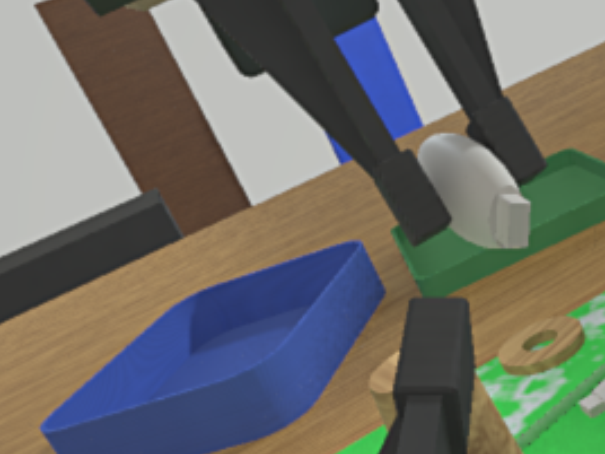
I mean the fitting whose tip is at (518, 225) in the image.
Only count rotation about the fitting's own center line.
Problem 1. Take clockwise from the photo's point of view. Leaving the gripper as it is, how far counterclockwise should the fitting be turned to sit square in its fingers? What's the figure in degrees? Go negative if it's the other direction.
28
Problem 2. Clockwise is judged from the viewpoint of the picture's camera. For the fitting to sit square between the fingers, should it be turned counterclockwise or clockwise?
counterclockwise
